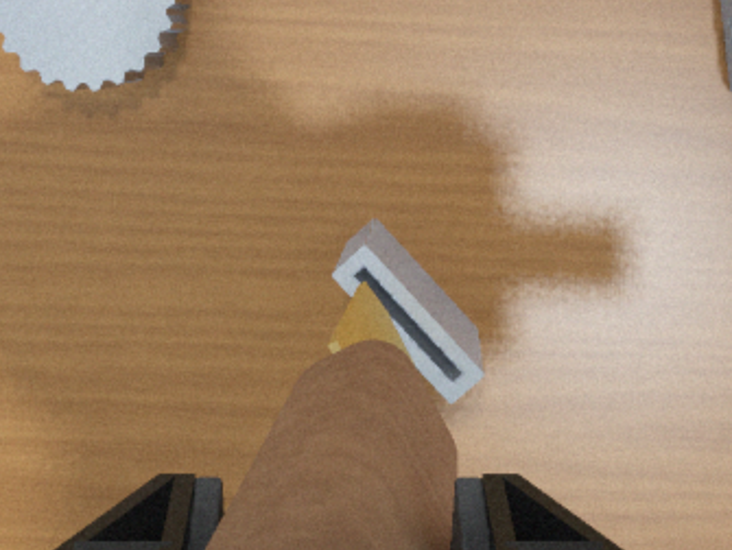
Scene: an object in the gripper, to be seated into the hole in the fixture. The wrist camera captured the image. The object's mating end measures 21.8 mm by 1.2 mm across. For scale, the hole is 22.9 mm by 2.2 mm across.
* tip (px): (399, 337)
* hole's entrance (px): (408, 325)
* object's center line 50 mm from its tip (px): (376, 424)
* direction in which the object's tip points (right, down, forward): [0.10, -0.17, 0.98]
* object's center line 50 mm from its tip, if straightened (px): (386, 431)
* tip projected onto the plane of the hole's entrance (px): (400, 330)

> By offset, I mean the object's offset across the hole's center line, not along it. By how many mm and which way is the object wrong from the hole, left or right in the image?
1.3 mm left

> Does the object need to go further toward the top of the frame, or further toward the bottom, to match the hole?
Further toward the top

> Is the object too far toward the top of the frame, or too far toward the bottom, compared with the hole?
Too far toward the bottom

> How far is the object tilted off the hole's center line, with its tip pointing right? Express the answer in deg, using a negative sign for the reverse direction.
1

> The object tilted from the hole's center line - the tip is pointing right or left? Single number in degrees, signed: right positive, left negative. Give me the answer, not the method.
1

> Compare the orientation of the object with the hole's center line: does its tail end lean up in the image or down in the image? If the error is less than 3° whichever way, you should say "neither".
neither

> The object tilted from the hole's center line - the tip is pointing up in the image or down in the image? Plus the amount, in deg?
down, 1°

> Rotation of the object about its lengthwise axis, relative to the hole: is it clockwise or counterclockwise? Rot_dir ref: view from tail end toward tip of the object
clockwise

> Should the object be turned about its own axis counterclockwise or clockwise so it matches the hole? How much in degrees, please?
counterclockwise, 15°
